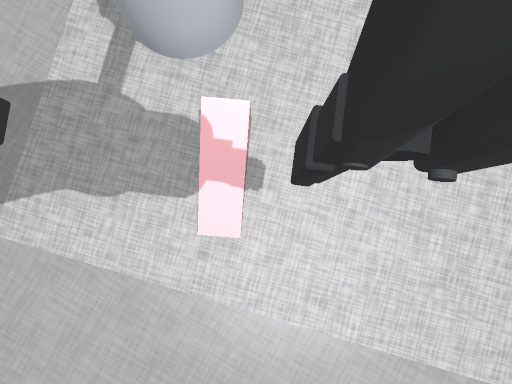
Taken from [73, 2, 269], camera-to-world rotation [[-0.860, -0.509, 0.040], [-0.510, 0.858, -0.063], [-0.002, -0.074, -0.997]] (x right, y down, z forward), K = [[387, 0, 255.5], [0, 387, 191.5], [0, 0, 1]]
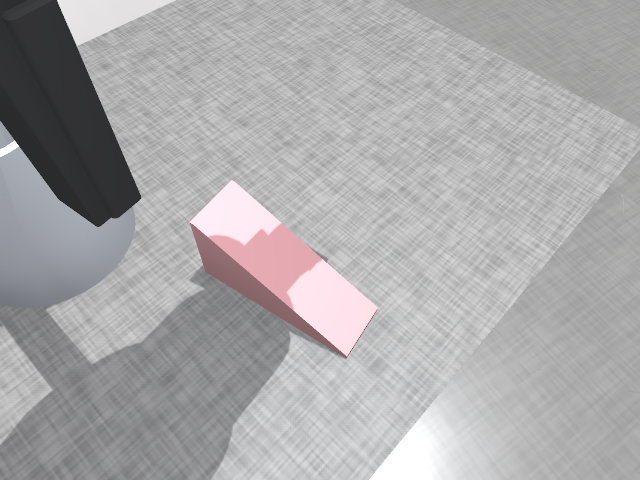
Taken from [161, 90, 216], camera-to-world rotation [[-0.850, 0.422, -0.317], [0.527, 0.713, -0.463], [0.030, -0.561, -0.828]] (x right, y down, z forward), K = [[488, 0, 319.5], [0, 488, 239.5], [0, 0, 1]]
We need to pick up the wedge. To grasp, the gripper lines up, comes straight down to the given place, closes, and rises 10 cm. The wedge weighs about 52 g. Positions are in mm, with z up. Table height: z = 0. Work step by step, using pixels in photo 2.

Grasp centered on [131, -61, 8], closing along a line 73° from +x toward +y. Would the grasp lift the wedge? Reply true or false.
Open fingertips: [192, 167] and [216, 315]
Their height above the table: 8 mm
Way in: clear.
The fingers overlap it by 35 mm from their tips.
They only catch its edge, so the first finger pushes it aside.
Answer: false
